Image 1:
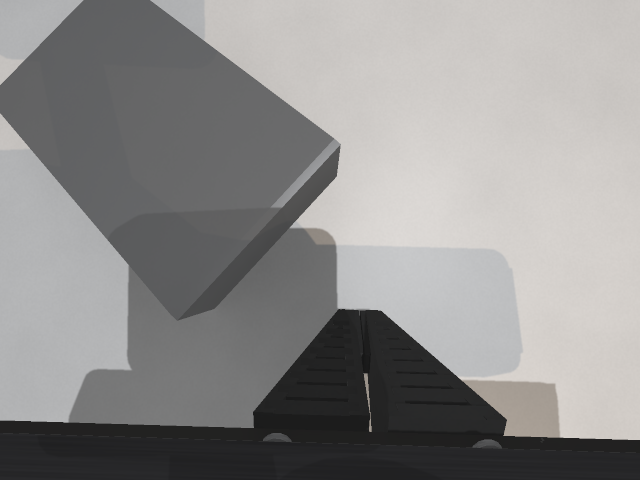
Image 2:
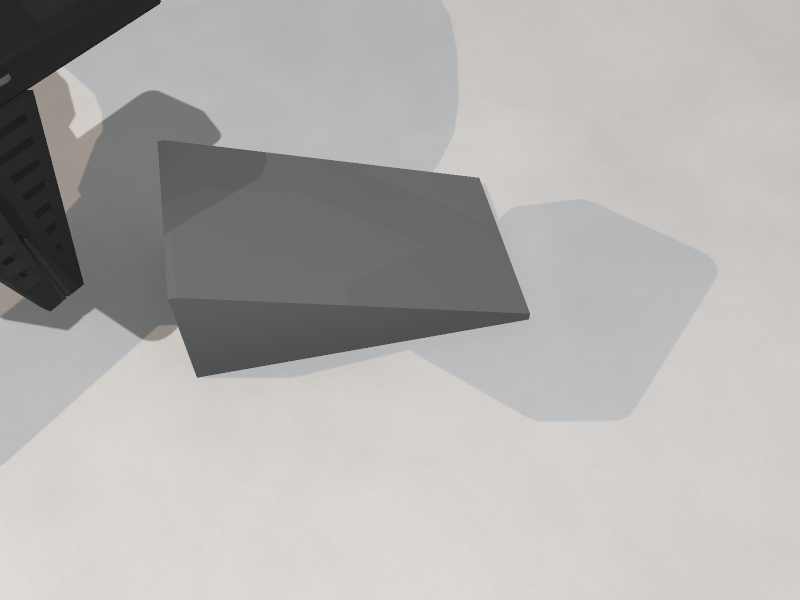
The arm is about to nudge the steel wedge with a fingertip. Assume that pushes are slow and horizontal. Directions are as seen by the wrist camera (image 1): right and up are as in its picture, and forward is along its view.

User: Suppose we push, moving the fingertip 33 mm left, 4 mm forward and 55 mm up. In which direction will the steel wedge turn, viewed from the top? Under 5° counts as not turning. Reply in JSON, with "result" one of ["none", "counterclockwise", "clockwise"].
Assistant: {"result": "counterclockwise"}
